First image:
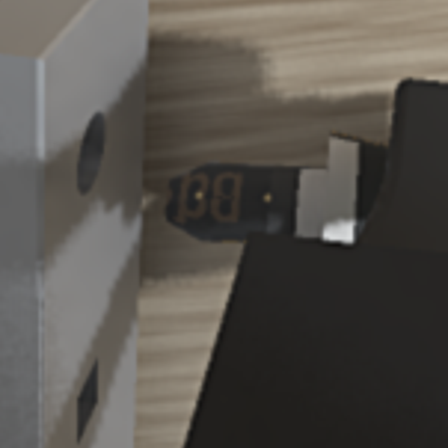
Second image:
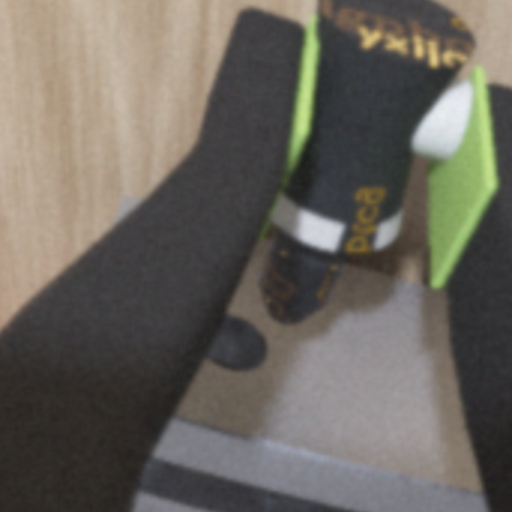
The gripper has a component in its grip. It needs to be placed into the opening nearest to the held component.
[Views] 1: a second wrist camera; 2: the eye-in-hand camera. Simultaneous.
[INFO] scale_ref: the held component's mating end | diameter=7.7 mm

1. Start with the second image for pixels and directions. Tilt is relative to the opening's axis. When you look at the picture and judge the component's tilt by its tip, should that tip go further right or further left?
The tip should go further left.

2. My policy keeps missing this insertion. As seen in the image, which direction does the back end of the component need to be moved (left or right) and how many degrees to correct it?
Right, 3 degrees

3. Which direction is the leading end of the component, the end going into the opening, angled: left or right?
right

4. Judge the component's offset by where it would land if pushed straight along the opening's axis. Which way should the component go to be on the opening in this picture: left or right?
left

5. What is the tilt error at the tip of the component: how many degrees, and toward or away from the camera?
5° toward the camera

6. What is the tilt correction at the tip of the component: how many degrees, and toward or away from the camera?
5° away from the camera
